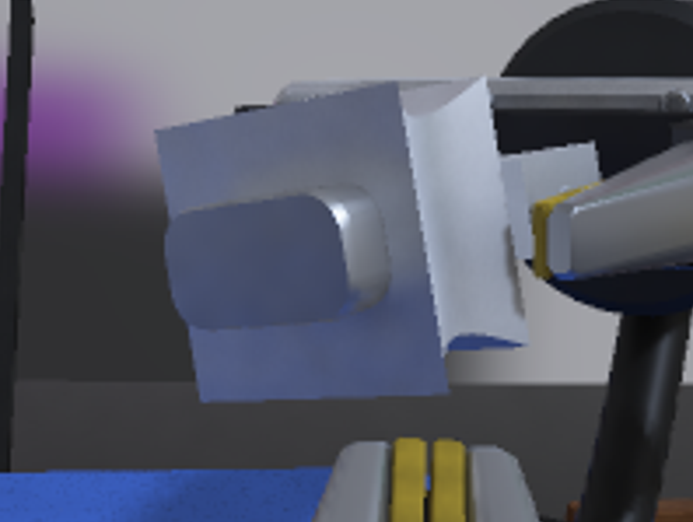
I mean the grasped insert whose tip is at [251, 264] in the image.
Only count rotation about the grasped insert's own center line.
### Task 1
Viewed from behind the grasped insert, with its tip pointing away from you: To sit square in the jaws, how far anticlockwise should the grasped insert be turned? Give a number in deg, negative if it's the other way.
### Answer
10

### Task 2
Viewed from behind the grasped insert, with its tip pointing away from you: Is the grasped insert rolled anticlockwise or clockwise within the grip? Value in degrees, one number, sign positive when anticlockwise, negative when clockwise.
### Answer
-10

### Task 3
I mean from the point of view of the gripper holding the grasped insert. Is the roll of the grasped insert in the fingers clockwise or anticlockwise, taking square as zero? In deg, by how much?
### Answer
10° clockwise

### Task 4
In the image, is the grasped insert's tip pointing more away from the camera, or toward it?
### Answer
toward
